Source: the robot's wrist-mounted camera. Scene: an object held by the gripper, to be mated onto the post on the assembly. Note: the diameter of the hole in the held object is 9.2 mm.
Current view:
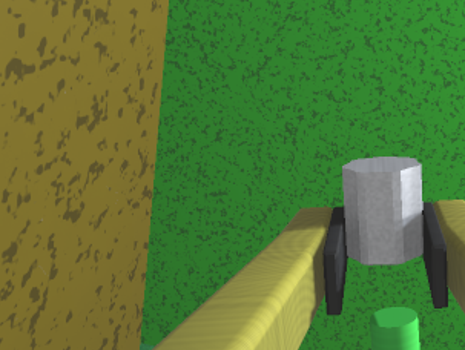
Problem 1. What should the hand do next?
Shift the object 0.6 mm right and 6.3 mm closer to the camera. Then push it straight on.
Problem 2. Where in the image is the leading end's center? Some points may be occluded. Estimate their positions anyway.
(385, 252)
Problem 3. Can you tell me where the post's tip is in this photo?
(393, 316)
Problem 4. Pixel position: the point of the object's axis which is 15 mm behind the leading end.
(382, 176)
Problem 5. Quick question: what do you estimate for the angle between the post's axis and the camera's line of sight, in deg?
66°
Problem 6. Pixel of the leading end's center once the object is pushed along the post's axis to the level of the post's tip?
(389, 303)
